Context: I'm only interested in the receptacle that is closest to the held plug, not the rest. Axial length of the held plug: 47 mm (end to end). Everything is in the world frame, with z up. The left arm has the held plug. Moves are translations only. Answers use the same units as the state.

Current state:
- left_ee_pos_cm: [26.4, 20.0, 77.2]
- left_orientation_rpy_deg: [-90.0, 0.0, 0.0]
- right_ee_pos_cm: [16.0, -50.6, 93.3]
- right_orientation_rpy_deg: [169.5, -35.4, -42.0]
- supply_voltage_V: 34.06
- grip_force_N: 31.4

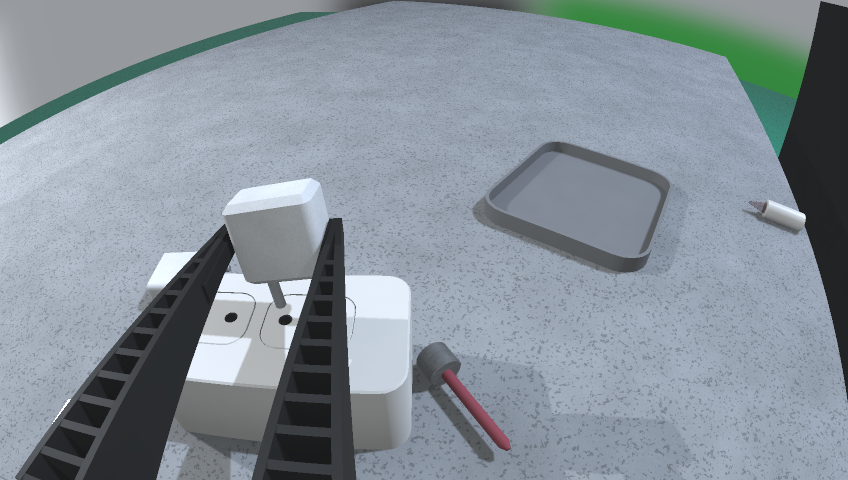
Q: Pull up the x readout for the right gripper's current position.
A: 16.0 cm
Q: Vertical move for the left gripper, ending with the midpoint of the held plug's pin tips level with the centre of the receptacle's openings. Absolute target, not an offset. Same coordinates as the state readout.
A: [26.4, 20.0, 76.3]
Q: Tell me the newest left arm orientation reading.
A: [-90.0, 0.0, 0.0]
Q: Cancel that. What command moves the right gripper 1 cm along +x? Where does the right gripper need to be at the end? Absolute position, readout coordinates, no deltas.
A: [17.0, -50.6, 93.3]
